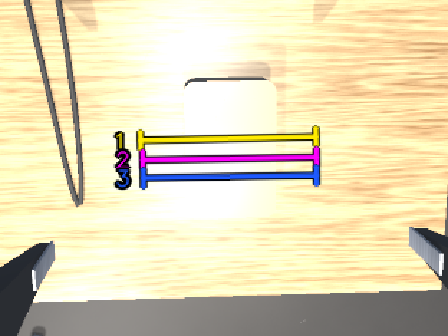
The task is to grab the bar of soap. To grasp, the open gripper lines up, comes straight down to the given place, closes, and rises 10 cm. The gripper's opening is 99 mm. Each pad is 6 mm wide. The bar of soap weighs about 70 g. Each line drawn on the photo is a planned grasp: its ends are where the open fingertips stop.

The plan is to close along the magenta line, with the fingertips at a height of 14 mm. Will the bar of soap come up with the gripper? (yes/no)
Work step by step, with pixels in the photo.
Open fingertips: (142, 160) and (316, 157)
Way in: clear.
The fingers overlap it by 9 mm from their tips.
Width at the pads: 49 mm
Once gripped, the pads press on it head-on.
Weight: about 70 g
Center of mass: (228, 146), 7 mm horizontally from the middle of where it's gripped
The pads can hold that.
Answer: yes
